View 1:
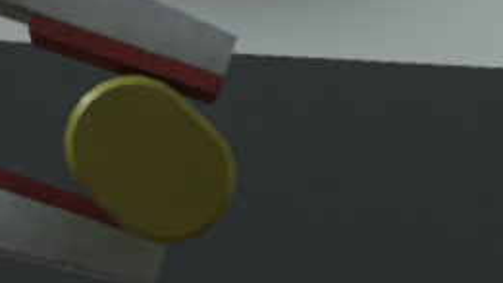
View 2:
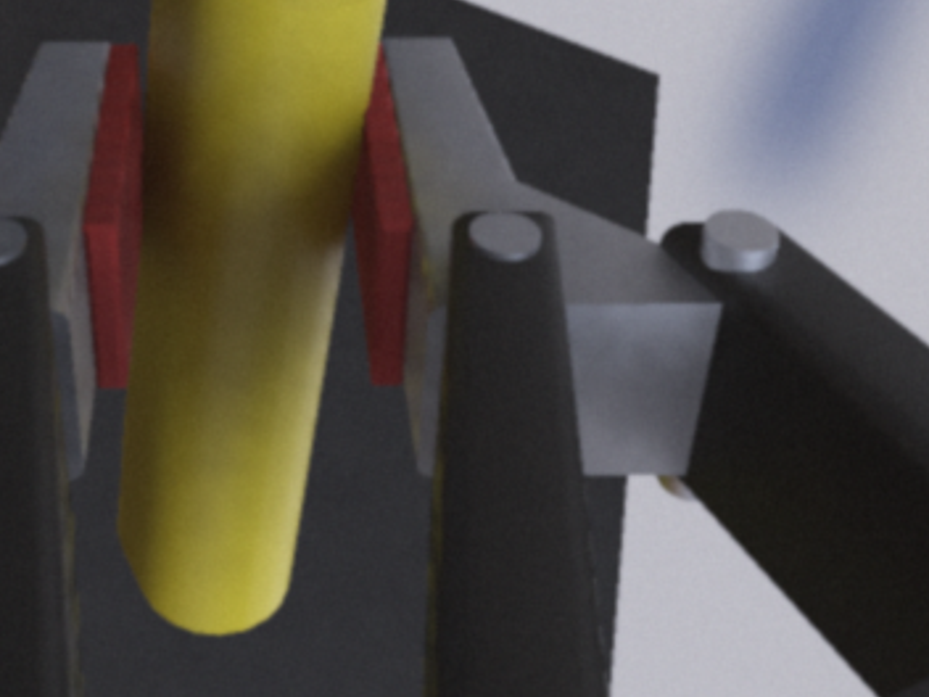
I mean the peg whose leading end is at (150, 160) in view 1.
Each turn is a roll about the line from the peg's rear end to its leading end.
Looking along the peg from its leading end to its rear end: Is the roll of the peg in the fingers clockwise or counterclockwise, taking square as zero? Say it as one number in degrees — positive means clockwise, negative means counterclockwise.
24.4
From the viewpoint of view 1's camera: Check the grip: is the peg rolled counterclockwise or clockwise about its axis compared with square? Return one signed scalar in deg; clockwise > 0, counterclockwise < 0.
24.4
